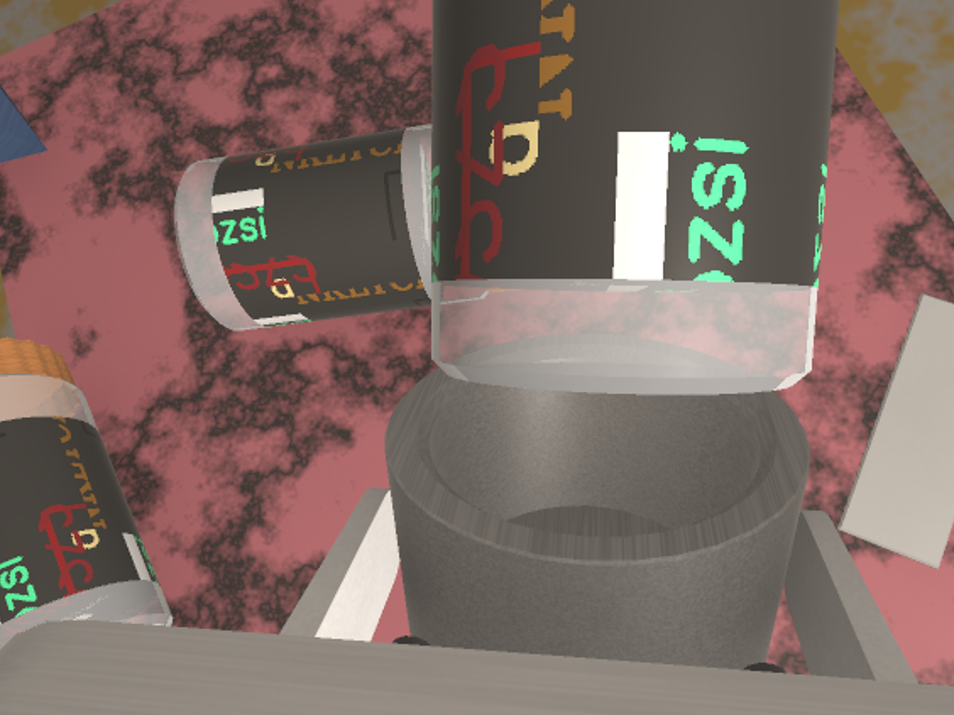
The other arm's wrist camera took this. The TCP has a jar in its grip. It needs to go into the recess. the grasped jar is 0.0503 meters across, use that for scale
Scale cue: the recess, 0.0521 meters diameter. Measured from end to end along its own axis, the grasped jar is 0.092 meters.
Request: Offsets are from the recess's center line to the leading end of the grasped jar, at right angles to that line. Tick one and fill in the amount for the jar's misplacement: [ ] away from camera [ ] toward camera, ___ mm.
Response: Toward camera, 9.8 mm
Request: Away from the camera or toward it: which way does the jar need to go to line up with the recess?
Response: away
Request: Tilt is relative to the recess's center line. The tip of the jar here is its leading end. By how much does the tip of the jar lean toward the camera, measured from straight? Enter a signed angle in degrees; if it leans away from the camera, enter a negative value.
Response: 23°
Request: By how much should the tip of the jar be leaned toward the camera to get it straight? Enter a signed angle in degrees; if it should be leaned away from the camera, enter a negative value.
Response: -23°
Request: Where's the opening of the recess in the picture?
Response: [591, 420]
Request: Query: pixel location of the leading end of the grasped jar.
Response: [613, 374]
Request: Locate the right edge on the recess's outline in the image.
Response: [760, 427]
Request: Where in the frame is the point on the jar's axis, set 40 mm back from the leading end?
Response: [625, 69]
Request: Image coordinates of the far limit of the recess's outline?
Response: [596, 348]
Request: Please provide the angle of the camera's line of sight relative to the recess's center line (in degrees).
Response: 58 deg
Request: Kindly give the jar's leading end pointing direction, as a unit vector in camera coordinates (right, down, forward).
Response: [-0.02, 0.99, 0.13]
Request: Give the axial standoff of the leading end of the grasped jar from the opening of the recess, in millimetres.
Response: 13.6 mm
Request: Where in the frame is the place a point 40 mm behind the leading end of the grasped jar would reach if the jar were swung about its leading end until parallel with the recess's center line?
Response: [631, 54]
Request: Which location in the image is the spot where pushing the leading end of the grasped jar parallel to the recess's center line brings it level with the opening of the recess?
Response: [609, 455]
